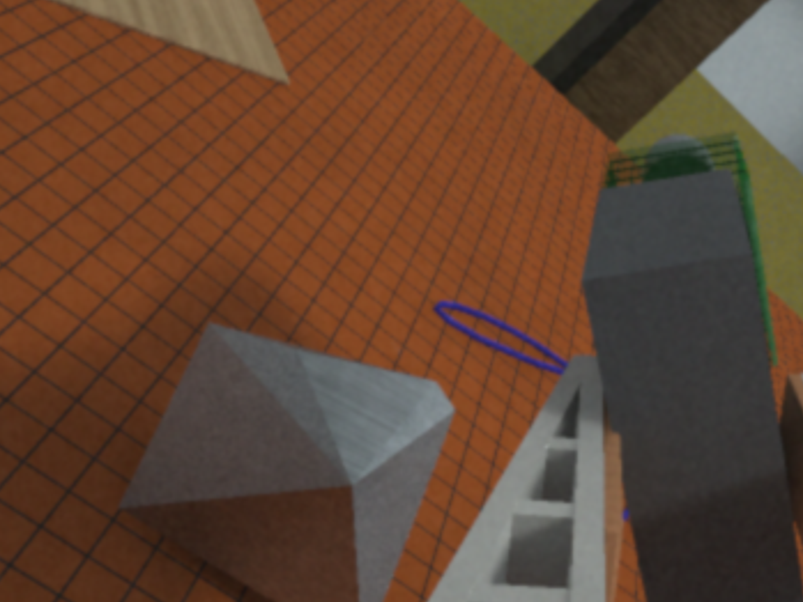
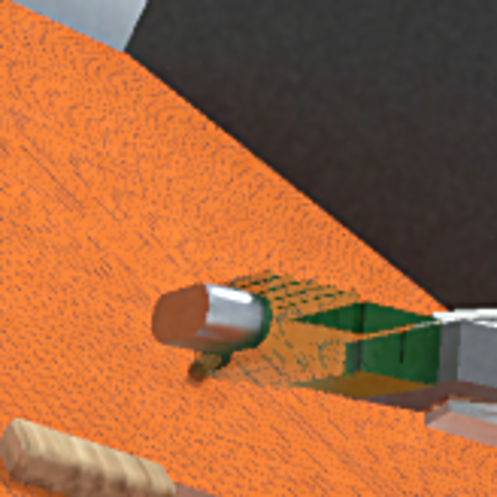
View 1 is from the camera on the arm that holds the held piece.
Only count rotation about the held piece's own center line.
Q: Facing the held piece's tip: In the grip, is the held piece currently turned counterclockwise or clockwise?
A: clockwise
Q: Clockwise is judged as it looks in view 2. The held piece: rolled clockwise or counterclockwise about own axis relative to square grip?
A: clockwise
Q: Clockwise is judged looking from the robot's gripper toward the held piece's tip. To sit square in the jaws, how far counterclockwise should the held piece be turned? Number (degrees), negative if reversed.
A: -17
